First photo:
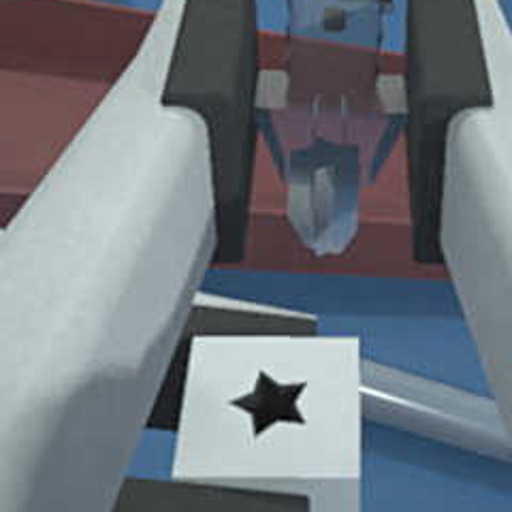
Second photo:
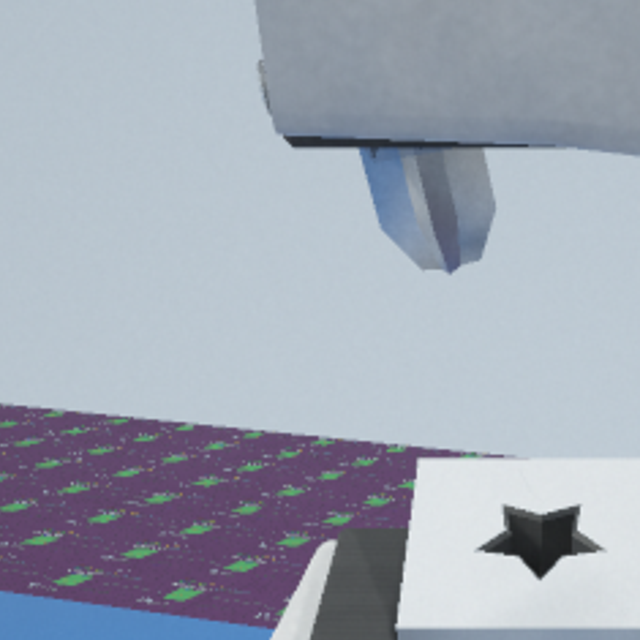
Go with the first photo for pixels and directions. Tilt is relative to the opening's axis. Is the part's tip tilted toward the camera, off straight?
Yes.
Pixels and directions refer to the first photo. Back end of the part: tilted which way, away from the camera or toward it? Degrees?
Away from the camera, 10°
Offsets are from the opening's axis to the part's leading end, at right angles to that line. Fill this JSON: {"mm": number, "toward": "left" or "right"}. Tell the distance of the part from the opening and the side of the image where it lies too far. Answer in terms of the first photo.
{"mm": 7.5, "toward": "right"}
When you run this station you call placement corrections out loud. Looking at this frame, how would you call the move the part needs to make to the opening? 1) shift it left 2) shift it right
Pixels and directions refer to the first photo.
1
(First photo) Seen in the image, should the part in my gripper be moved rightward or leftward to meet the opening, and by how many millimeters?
Leftward, 7.5 mm
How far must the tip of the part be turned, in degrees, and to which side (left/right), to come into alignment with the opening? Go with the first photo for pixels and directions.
3 degrees, right
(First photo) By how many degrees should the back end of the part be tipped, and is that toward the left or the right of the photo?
3°, toward the left.
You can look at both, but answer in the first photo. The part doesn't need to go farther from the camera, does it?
No, it doesn't.
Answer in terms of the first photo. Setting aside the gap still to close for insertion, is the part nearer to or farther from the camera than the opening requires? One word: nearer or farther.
farther
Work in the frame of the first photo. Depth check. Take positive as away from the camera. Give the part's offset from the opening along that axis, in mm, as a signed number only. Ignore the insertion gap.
+6.3
